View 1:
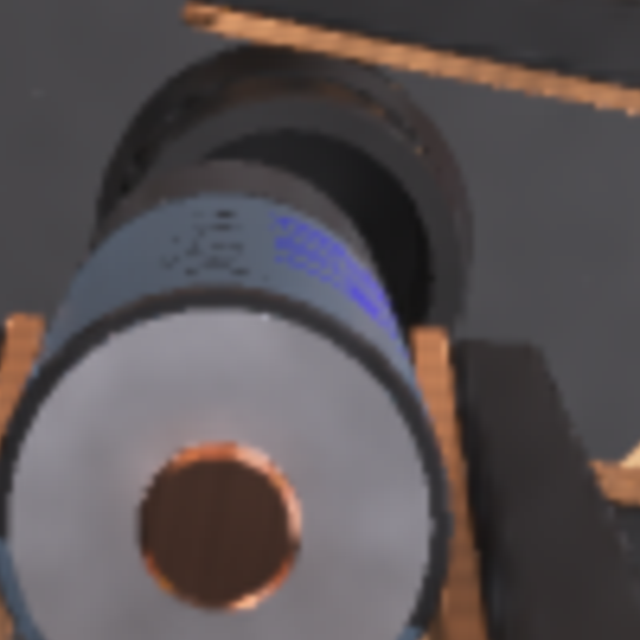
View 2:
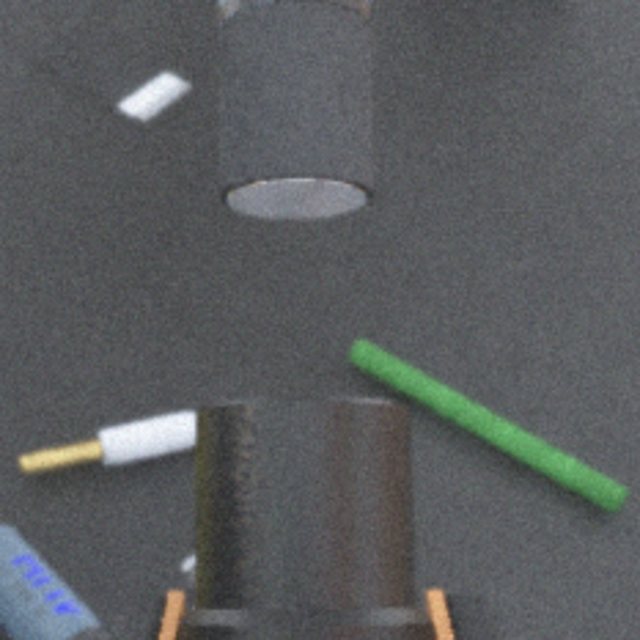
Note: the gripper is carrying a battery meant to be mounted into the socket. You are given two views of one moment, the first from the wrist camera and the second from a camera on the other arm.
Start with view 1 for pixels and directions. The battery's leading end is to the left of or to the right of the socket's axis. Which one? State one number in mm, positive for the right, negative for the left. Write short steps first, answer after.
Tip at (227, 315), socket at (288, 274)
Gap along the axis ≈ 19.9 mm
Pushed straight in, it lands at (228, 267)
Its miss has a component of 59.9 px to the left
Scale that way ≈ 19.21 px/mm
Offset = 59.9 / 19.21 = 3.1 mm
Answer: -3.1
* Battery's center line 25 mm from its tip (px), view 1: (224, 397)
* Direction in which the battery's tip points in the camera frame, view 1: [0.05, 0.05, 1.00]
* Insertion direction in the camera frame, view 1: [0.04, 0.05, 1.00]
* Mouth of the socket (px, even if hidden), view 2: (302, 410)
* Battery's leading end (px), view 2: (296, 200)
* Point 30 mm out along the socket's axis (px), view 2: (298, 84)
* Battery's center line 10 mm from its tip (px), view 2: (295, 97)
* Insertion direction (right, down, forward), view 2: [0.01, 0.98, -0.18]
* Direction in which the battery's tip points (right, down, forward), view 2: [0.01, 0.98, -0.18]
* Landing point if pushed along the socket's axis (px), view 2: (299, 414)
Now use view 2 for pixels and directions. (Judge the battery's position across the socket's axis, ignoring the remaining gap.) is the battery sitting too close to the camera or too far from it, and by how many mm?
too far from the camera, 3.1 mm
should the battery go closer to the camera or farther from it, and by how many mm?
closer to the camera, 3.1 mm
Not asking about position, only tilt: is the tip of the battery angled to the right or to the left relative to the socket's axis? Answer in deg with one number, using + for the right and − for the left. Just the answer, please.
0
